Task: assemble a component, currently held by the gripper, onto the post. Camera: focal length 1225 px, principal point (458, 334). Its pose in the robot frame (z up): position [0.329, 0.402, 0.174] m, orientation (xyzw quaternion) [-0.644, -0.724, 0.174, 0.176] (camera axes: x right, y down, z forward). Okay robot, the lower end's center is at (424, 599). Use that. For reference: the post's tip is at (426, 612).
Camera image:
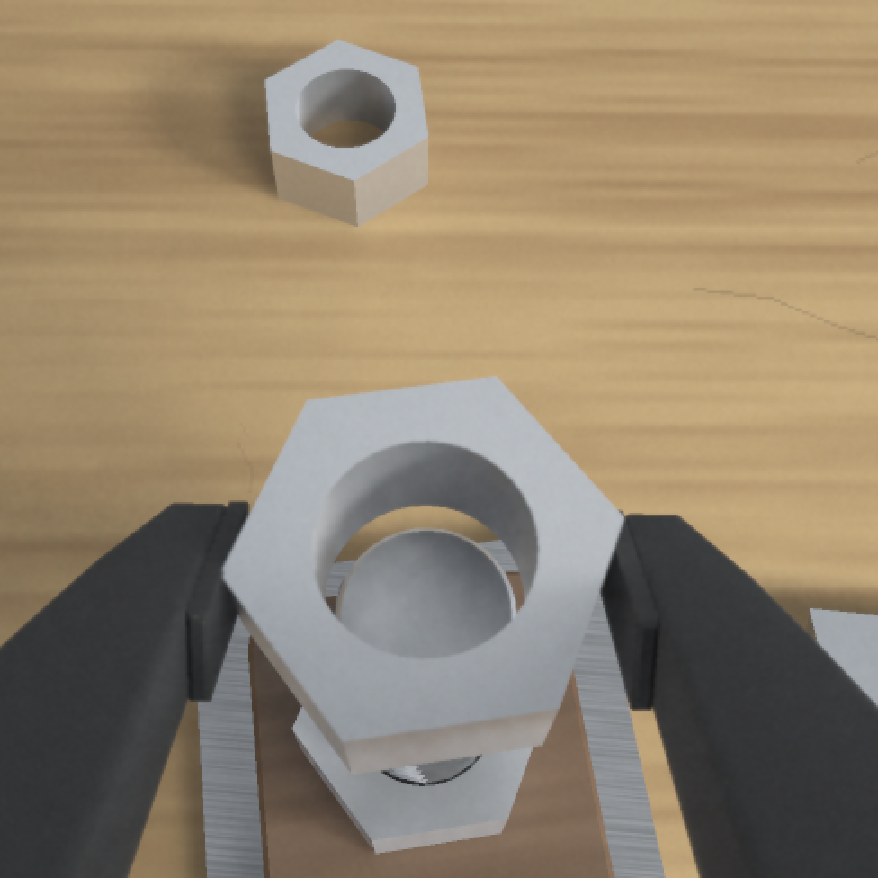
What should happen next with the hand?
It's lined up and straight, so guide it straight on.
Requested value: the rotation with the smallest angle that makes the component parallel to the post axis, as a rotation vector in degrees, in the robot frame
[0, 0, 0]
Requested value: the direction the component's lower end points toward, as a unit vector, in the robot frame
[0.00, 0.00, -1.00]
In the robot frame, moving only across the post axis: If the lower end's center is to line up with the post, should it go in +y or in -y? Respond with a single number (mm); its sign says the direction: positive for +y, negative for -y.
+0.2
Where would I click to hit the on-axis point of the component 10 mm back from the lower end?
(425, 561)
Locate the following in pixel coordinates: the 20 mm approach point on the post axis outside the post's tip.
(428, 532)
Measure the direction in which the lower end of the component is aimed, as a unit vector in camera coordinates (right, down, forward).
[-0.03, 0.48, 0.88]
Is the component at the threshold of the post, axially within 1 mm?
No
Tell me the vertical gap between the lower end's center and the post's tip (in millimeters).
3.5
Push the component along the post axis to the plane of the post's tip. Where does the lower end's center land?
(424, 611)
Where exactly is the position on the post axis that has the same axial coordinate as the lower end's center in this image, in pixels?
(426, 600)
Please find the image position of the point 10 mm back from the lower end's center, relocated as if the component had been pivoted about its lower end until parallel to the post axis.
(425, 561)
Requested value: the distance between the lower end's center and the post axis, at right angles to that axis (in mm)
0.2
